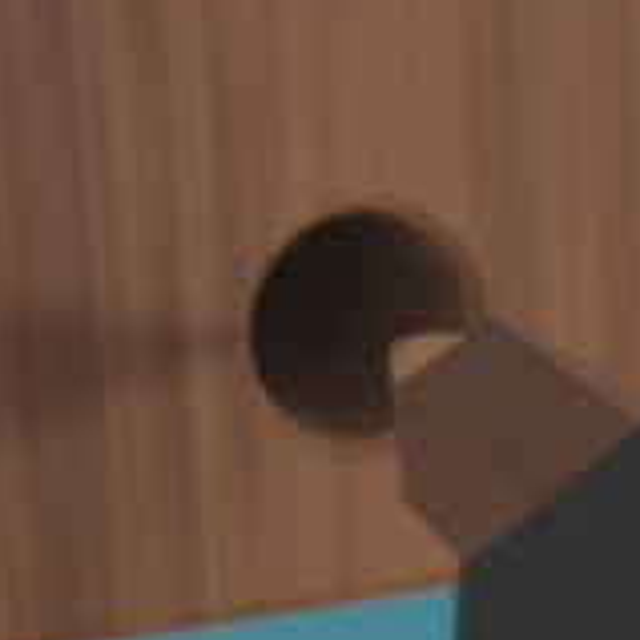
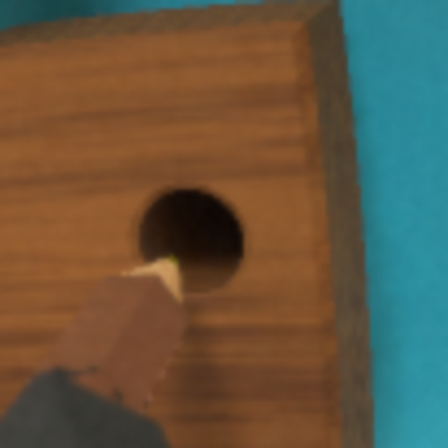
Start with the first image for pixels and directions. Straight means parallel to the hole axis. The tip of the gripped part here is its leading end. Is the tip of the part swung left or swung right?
It's swung right.
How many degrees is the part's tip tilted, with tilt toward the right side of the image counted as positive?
5.2°
